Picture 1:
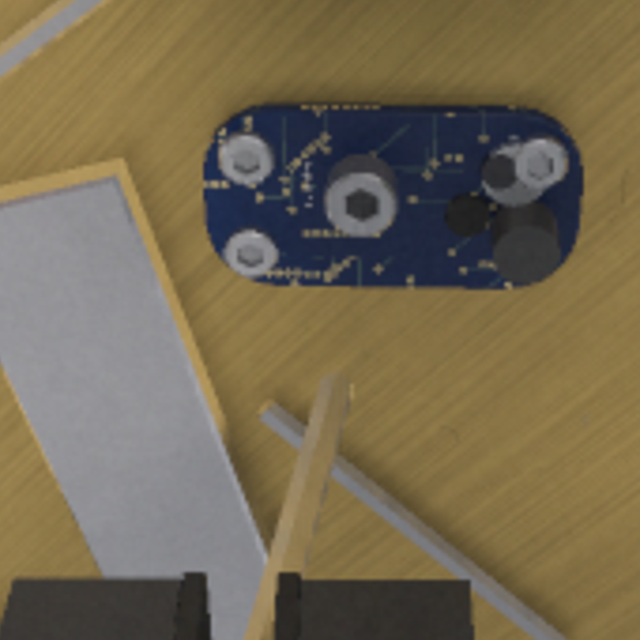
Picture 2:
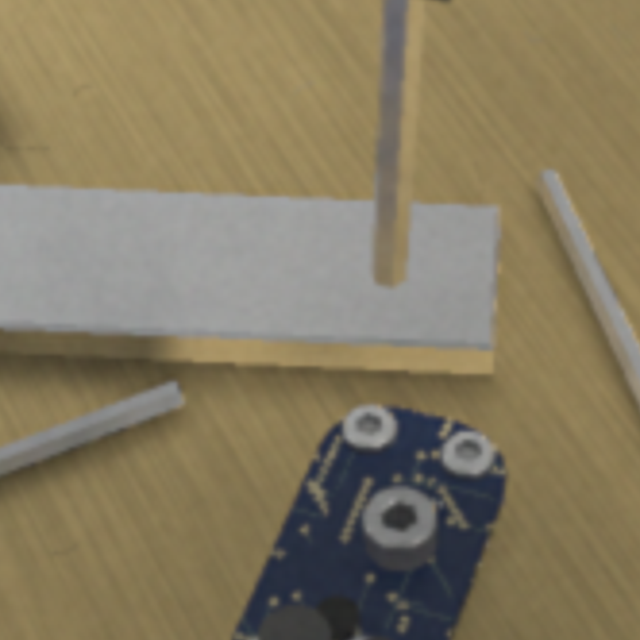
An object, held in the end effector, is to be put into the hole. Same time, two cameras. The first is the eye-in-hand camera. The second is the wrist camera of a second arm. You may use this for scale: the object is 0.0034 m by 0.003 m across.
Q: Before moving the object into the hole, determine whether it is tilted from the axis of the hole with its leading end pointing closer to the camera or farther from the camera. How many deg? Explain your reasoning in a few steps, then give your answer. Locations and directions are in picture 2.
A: If it were straight, the object would be seen about 44° from end-on
It's seen about 49° from end-on
Its back end leans 49 - 44 = 5° farther from the camera, so its leading end points closer to the camera
=> Closer, 5°
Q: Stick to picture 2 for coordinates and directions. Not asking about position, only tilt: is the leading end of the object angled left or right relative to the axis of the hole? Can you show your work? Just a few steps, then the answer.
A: Leading end at (388, 277)
20 mm back along its center line: (398, 83)
If it were straight, that would be at (377, 95)
The difference has a component of 22.0 px right
At about 12.38 px/mm, that's 22.0 / 12.38 = 1.8 mm
Its back end leans asin(1.8 / 20) = 5° that way, so its leading end points left
=> Left
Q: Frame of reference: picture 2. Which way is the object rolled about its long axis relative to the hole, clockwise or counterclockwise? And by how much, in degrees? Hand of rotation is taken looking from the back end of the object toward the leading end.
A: Unclear from this view: probably between 7° clockwise and 24° counterclockwise. A closer look or another angle would help.
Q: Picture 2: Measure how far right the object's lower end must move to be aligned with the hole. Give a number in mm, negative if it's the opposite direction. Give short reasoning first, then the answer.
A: Leading end at (388, 277), hole at (399, 515)
Gap along the axis ≈ 36.0 mm
Pushed straight in, it lands at (402, 507)
Its miss has a component of 3.4 px right
Scale that way ≈ 8.76 px/mm
Offset = 3.4 / 8.76 = 0.4 mm
=> -0.4
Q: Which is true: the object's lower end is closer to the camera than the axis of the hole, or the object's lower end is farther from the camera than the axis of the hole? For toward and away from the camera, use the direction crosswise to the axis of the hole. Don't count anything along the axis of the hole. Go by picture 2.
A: Farther
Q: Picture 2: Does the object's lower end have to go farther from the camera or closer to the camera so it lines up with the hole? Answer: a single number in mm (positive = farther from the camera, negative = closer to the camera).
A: -1.1
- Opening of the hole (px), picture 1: (360, 207)
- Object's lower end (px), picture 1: (337, 384)
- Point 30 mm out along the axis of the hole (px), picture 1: (351, 350)
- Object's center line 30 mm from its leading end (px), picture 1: (283, 576)
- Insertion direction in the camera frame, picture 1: [0.04, -0.59, 0.80]
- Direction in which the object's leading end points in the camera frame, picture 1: [0.14, -0.54, 0.83]
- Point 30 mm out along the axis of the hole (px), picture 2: (387, 331)
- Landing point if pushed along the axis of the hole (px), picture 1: (350, 207)
